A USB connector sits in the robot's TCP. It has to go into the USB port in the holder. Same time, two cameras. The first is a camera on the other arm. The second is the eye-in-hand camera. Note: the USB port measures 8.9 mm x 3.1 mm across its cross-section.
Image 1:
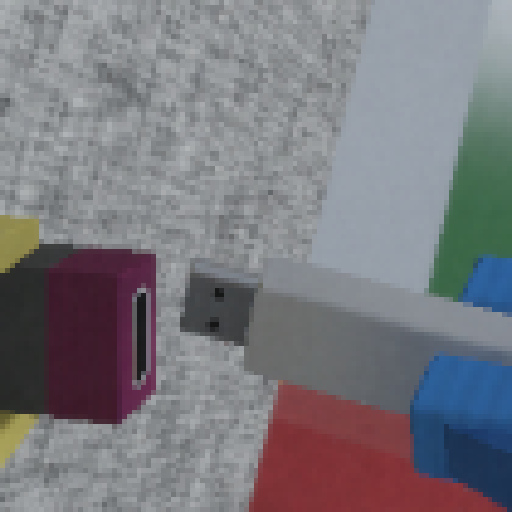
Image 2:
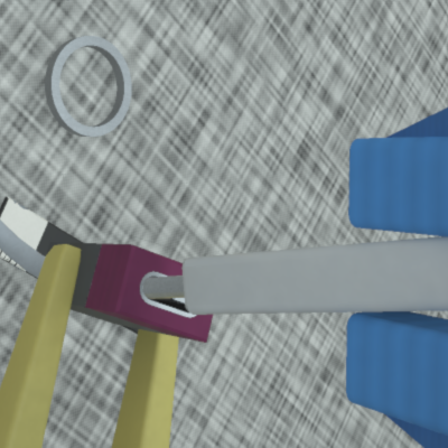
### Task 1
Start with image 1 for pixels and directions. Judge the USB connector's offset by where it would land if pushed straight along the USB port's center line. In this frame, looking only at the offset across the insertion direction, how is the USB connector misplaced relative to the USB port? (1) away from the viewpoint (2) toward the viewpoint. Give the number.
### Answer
2
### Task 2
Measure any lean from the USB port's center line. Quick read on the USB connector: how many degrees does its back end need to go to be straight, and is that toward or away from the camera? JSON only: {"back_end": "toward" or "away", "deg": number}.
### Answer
{"back_end": "toward", "deg": 14}
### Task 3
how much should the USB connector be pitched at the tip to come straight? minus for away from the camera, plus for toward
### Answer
-14°
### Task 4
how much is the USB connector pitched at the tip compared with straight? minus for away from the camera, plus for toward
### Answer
+14°
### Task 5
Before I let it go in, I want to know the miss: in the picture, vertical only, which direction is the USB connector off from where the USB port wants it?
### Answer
Up
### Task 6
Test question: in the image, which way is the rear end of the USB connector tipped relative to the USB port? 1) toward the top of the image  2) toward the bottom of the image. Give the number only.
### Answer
2
